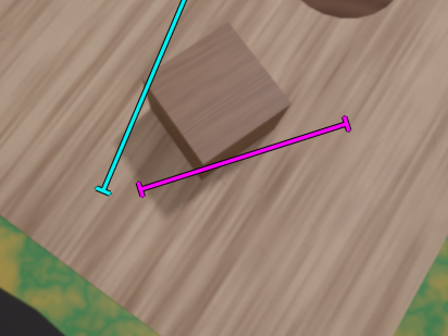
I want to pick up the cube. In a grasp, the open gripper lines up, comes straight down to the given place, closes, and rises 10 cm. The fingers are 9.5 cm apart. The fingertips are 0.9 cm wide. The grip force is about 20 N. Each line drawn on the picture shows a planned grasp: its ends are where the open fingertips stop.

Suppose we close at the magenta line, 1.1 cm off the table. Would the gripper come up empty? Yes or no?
Yes
